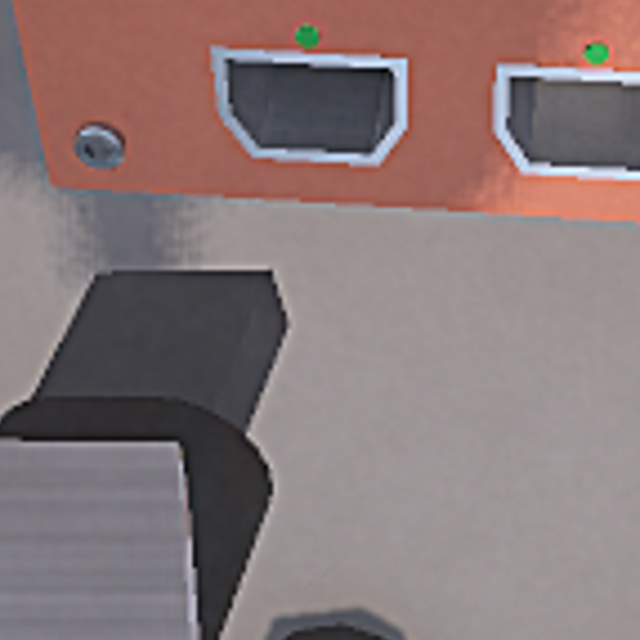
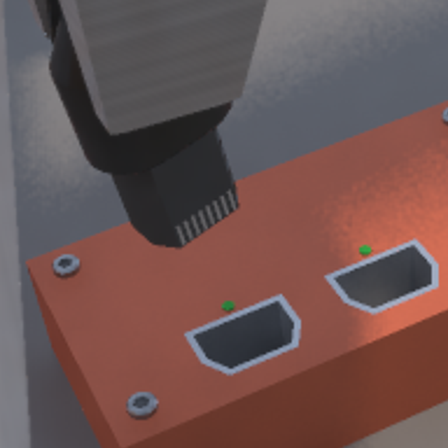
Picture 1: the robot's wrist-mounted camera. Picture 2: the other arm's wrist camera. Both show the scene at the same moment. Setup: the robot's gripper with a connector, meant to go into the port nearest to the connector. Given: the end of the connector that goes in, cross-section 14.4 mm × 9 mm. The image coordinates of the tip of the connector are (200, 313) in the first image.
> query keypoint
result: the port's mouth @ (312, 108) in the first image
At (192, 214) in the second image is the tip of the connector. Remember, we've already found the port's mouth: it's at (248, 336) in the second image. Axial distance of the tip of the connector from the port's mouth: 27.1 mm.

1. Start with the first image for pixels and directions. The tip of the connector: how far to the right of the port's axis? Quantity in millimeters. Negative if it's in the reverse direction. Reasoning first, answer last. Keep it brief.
Tip at (200, 313), port at (312, 108)
Gap along the axis ≈ 27.1 mm
Pushed straight in, it lands at (252, 100)
Its miss has a component of 60.0 px left
Scale that way ≈ 11.53 px/mm
Offset = 60.0 / 11.53 = 5.2 mm
=> -5.2
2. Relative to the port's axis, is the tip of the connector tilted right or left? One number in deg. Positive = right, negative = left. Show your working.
Tip at (200, 313)
10 mm back along its center line: (161, 403)
If it were straight, that would be at (178, 406)
The difference has a component of 17.6 px left
At about 13.73 px/mm, that's 17.6 / 13.73 = 1.3 mm
Its rear end leans asin(1.3 / 10) = 7° that way, so its tip points right
=> 7
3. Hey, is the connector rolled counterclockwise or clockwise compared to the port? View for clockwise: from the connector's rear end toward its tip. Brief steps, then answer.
Across its tip, its midline runs from (116, 314) to (287, 313)
Matched to the port, that would run from (112, 300) to (290, 327)
So it's rolled about 12° counterclockwise
=> Counterclockwise
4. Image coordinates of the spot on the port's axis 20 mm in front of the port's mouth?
(281, 260)
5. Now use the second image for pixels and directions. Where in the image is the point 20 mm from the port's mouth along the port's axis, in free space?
(233, 240)
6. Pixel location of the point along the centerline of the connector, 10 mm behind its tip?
(172, 160)
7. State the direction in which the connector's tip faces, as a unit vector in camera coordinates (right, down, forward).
[0.22, 0.69, 0.69]
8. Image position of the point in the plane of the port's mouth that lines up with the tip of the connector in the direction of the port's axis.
(216, 347)
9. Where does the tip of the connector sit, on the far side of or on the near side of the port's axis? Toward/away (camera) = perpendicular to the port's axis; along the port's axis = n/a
Near side
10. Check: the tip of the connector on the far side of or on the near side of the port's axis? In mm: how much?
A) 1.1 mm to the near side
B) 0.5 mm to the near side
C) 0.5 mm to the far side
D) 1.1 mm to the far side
A
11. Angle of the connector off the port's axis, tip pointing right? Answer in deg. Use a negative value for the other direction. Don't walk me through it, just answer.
7
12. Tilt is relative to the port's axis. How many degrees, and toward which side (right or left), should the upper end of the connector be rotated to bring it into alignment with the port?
7° to the right
